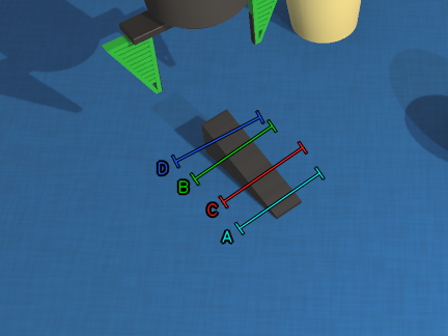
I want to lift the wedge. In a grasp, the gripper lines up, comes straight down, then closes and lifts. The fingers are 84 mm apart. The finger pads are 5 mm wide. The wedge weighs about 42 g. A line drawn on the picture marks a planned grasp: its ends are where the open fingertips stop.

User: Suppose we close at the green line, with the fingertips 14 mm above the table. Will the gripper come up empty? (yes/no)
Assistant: no
